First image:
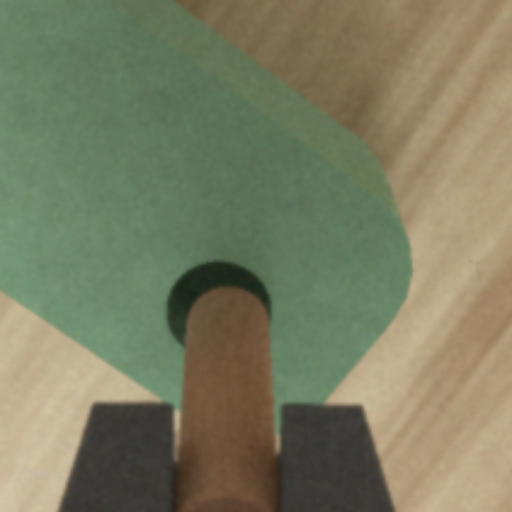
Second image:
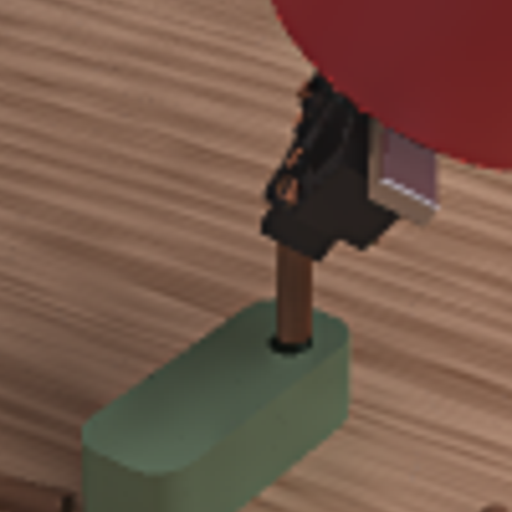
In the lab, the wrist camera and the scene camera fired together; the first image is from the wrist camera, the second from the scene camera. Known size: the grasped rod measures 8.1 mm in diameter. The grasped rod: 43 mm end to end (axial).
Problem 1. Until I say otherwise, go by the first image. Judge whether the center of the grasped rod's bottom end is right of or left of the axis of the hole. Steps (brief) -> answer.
Leading end at (228, 323), hole at (218, 311)
Gap along the axis ≈ 1.2 mm
Pushed straight in, it lands at (228, 319)
Its miss has a component of 9.3 px right
Scale that way ≈ 10.01 px/mm
Offset = 9.3 / 10.01 = 0.9 mm
Answer: right

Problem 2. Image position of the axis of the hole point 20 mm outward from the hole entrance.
(217, 393)

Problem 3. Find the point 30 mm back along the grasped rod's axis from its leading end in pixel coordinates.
(227, 460)

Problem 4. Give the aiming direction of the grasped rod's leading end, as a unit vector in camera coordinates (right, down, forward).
[0.01, -0.33, 0.94]

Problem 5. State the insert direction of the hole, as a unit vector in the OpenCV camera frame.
[0.01, -0.33, 0.94]

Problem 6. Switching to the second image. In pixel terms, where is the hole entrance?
(290, 342)

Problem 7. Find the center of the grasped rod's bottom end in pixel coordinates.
(294, 336)

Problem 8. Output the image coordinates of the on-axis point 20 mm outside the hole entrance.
(290, 271)

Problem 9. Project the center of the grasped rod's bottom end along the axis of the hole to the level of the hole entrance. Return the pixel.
(294, 340)
